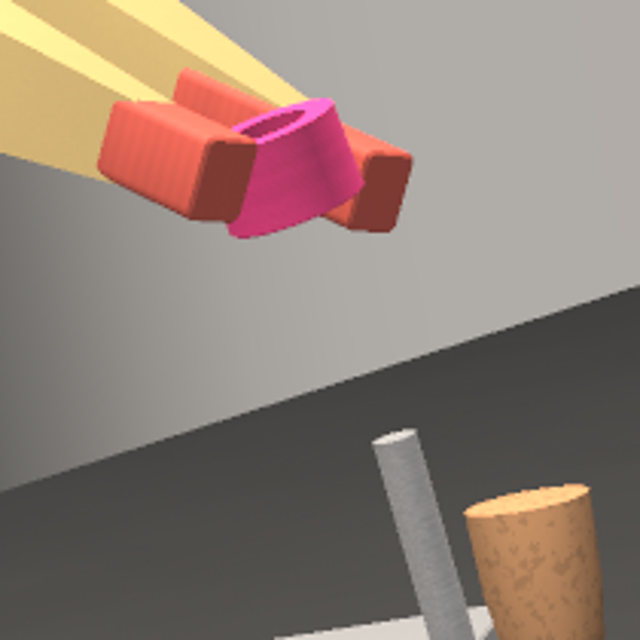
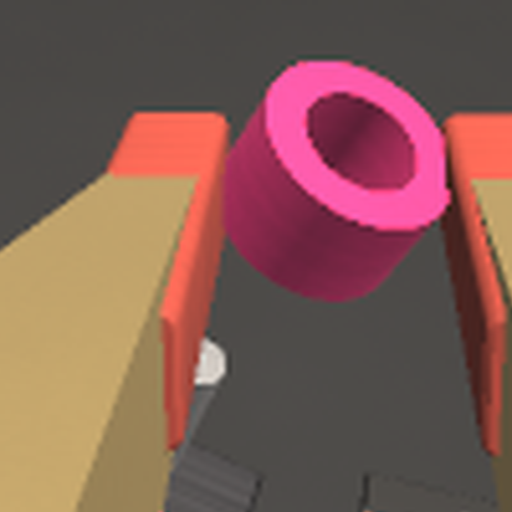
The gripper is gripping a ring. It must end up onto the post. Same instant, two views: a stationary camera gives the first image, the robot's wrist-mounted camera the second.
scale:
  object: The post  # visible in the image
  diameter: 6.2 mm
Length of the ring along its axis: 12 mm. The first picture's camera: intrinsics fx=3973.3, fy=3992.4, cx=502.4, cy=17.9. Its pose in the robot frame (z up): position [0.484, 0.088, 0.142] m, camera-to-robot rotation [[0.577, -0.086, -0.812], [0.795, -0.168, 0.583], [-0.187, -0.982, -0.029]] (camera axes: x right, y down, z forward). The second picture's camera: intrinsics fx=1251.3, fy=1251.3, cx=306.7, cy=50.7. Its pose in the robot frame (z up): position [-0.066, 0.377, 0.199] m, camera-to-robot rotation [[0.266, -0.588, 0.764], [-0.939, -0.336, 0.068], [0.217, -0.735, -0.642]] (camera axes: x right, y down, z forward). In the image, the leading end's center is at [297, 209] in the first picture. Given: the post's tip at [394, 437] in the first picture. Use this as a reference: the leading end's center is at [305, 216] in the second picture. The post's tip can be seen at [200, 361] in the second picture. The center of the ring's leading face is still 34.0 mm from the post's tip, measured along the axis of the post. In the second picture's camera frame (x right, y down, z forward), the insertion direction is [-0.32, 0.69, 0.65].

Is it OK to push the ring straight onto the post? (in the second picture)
No. Swing the ring's rear end 6° left, pivoting on its leading end. Move the ring 3.1 mm left and 3.1 mm away from the camera. Then guide it straight on.

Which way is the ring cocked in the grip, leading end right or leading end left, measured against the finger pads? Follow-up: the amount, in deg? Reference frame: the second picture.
Left, 26°
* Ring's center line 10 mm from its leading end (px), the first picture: [271, 143]
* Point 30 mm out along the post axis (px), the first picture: [334, 229]
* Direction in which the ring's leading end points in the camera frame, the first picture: [0.34, 0.92, 0.18]
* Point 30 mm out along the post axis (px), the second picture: [276, 207]
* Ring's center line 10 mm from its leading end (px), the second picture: [350, 156]
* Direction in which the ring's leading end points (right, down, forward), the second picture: [-0.43, 0.66, 0.62]
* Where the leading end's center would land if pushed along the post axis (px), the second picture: [214, 393]
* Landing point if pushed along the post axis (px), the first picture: [365, 444]

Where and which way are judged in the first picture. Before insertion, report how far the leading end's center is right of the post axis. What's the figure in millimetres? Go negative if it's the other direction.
-4.2

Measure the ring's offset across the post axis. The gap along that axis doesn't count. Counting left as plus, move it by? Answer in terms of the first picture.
-4.2 mm
